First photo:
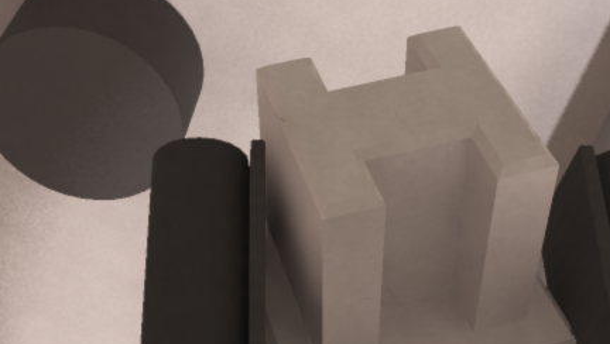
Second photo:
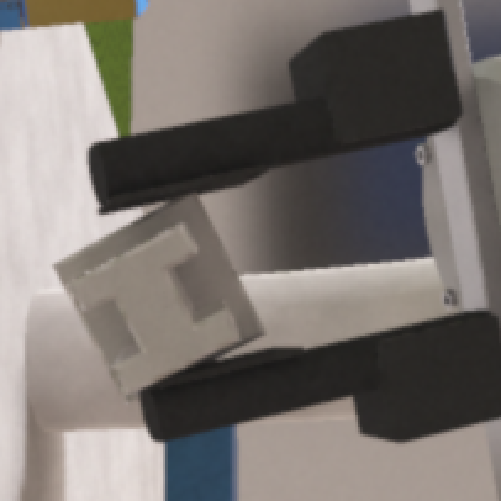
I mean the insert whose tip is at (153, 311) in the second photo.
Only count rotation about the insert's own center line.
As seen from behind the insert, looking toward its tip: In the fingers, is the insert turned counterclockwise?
no
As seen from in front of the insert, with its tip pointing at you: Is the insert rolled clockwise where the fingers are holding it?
no
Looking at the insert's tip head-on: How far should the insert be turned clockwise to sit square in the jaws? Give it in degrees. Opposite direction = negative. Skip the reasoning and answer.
15
